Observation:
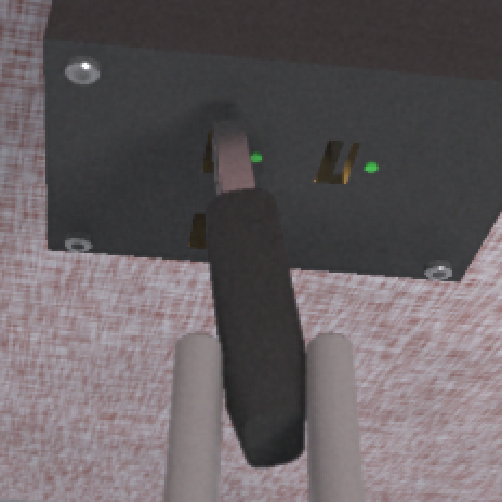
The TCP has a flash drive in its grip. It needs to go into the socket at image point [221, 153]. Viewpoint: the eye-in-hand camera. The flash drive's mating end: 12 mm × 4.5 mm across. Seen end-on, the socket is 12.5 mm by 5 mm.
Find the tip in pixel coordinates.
(228, 150)

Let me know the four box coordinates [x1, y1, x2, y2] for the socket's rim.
[201, 129, 242, 175]

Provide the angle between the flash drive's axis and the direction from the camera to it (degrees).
49 degrees

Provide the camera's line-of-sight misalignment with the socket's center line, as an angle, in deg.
61 degrees

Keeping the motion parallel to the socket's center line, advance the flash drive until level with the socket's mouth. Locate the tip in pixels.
(230, 114)

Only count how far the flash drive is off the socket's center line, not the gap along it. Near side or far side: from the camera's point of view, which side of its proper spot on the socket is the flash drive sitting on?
Near side

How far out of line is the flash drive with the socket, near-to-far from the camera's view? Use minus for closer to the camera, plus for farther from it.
-10.7 mm

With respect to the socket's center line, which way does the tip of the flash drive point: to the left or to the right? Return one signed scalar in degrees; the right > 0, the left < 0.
-10

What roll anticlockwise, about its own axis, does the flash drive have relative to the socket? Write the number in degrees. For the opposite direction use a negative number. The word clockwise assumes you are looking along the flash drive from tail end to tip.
8

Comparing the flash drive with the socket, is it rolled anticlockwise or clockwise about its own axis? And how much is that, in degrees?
Anticlockwise, 8 degrees

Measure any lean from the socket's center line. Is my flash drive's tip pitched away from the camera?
Yes.

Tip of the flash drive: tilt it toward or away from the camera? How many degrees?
Toward, 13°
